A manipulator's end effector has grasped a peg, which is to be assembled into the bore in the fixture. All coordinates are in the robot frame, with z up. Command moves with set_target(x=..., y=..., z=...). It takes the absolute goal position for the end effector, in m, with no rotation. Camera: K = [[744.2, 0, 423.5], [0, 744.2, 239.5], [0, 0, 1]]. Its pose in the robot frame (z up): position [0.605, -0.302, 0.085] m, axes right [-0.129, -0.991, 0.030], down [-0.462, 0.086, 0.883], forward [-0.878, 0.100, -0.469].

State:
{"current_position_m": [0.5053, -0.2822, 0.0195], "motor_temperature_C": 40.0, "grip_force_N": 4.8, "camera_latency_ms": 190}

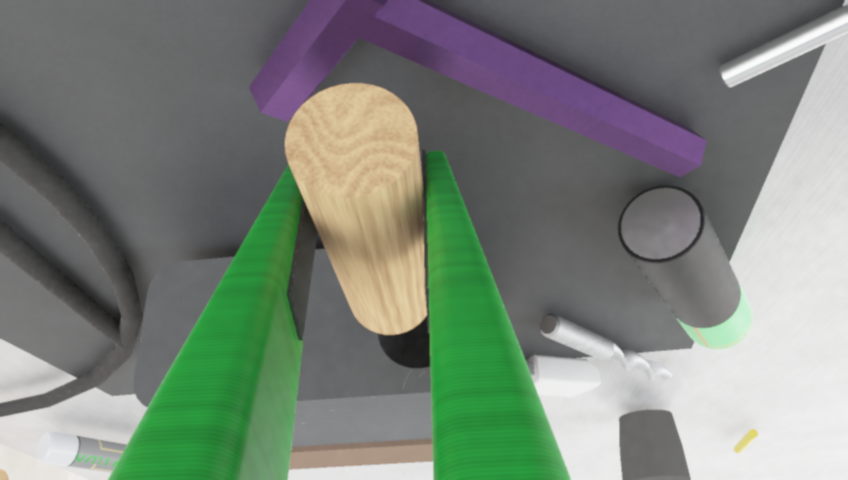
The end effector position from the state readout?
[0.5053, -0.2822, 0.0195]
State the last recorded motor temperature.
40.0 C
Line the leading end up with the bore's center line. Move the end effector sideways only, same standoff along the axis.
set_target(x=0.5053, y=-0.2861, z=0.0223)
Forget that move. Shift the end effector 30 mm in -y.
set_target(x=0.5053, y=-0.3122, z=0.0195)
